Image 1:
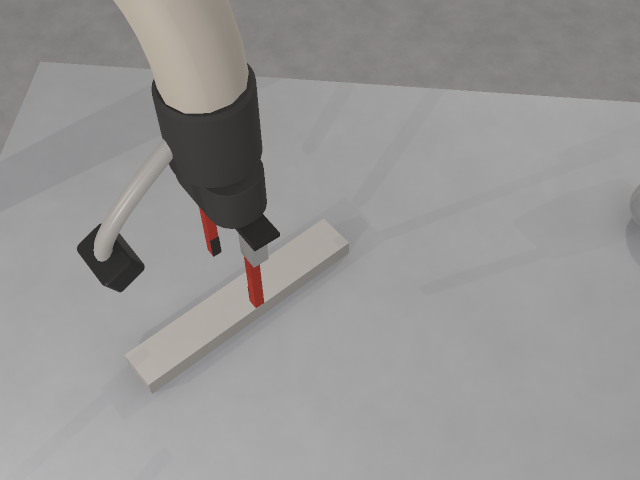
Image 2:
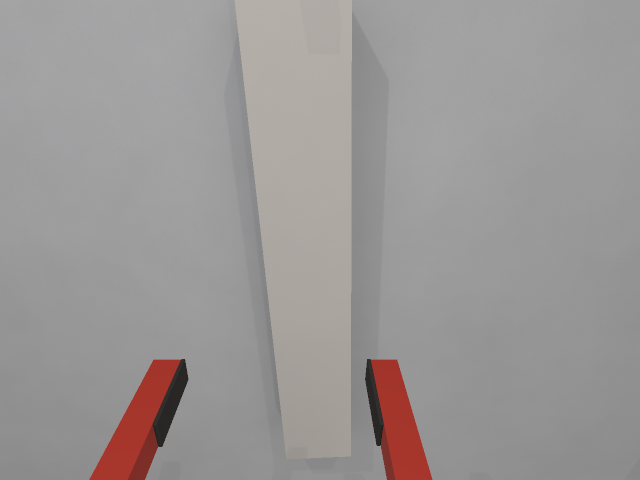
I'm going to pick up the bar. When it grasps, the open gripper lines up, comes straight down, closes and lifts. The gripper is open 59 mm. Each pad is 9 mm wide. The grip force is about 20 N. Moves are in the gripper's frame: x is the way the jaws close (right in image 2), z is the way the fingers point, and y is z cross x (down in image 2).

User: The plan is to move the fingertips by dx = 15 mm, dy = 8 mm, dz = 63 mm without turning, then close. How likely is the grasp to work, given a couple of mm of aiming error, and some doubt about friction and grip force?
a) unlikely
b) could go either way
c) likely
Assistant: c
